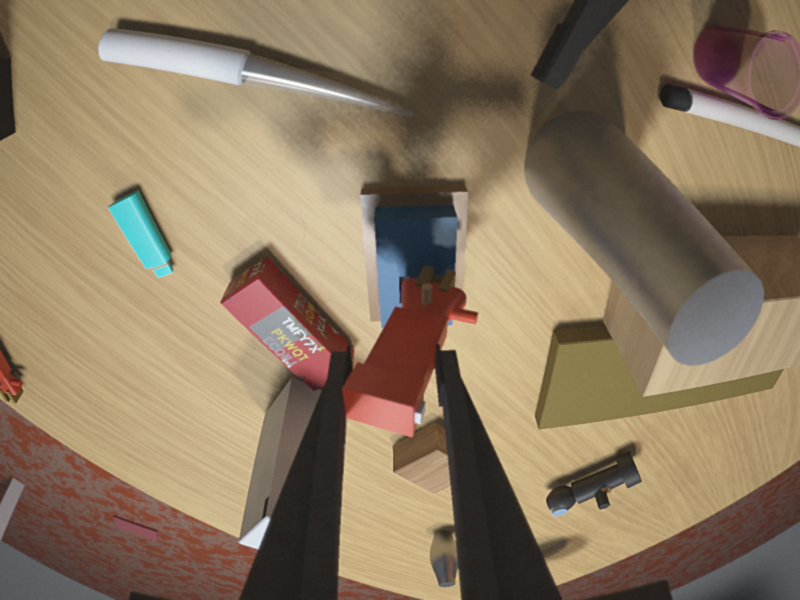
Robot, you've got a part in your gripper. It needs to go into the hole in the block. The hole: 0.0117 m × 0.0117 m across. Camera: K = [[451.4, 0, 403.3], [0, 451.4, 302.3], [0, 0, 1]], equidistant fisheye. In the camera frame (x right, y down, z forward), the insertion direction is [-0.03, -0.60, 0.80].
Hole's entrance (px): (415, 289)
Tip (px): (439, 280)
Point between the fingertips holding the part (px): (393, 356)
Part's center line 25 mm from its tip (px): (417, 328)
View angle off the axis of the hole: 35°
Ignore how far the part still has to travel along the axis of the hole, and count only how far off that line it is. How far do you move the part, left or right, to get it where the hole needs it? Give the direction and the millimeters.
9 mm left
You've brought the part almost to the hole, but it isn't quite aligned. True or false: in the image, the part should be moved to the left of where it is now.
True
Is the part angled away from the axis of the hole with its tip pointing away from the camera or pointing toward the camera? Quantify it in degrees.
0°
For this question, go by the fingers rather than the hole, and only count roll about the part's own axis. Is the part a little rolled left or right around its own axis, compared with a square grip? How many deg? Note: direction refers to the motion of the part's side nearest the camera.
1° left
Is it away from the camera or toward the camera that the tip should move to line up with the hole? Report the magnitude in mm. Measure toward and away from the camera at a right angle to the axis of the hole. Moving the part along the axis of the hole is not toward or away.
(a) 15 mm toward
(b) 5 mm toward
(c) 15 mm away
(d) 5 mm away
d
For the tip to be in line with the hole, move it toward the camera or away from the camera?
Away
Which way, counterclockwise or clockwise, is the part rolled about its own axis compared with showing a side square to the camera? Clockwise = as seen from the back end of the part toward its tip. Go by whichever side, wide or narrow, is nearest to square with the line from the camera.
Counterclockwise
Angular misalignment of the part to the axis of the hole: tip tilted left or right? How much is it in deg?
21° right
